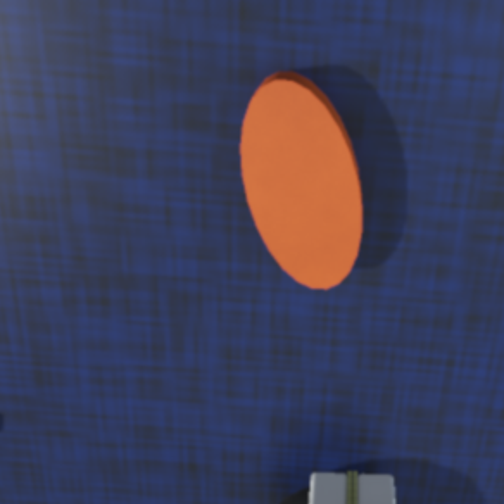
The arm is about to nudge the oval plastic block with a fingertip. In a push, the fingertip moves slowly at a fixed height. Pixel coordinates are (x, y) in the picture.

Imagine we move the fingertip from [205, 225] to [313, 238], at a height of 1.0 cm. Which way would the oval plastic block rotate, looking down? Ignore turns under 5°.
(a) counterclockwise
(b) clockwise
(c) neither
a
